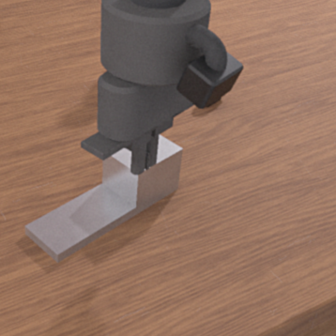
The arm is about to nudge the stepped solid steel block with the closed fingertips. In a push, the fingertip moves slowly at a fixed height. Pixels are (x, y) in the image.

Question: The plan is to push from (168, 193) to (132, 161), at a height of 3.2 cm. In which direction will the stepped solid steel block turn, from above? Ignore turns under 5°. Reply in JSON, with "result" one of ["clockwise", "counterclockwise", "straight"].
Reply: {"result": "counterclockwise"}
